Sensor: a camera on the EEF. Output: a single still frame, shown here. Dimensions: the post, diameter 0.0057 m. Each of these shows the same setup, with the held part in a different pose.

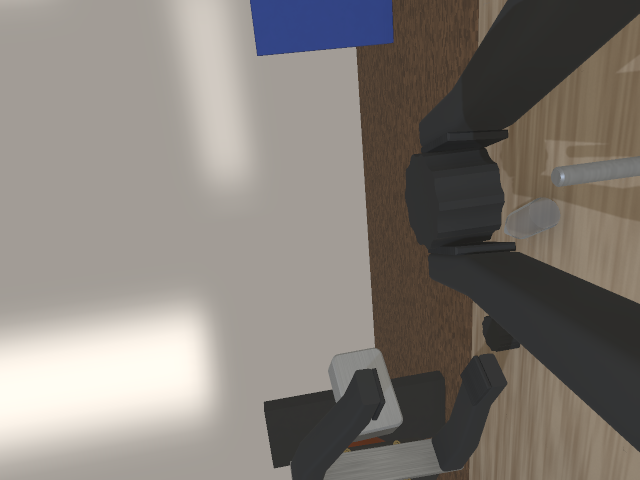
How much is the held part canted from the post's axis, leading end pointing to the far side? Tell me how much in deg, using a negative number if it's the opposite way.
0
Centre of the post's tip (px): (555, 177)
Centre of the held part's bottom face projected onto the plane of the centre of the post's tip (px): (562, 182)

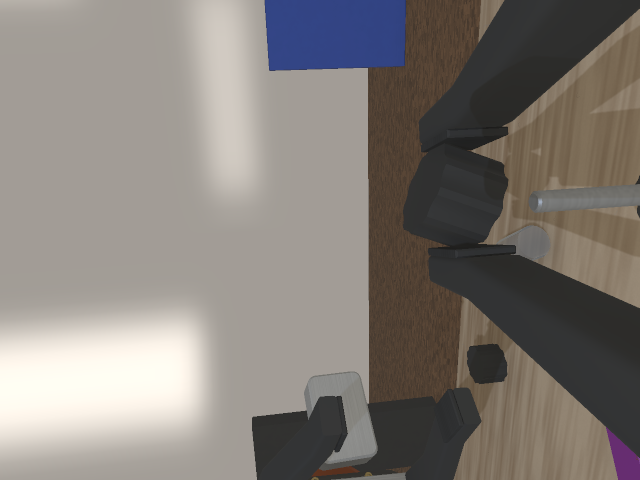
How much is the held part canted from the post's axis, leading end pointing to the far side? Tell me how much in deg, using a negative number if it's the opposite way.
+1
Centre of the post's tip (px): (533, 202)
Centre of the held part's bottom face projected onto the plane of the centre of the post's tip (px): (519, 203)

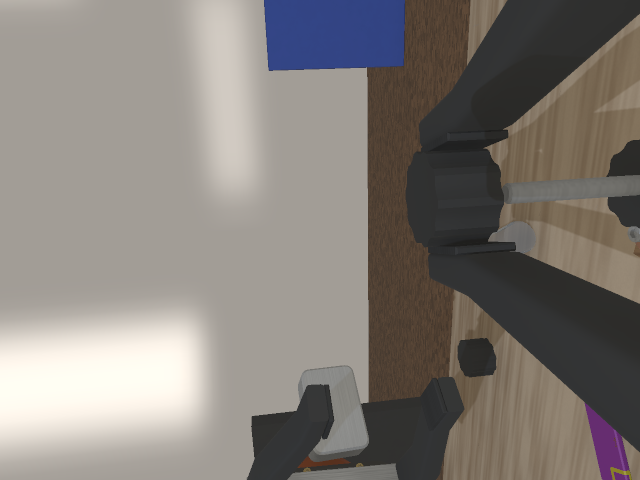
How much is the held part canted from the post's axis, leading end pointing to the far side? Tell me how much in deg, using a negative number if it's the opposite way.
0
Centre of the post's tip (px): (504, 193)
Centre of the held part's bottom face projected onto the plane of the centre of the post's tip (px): (504, 193)
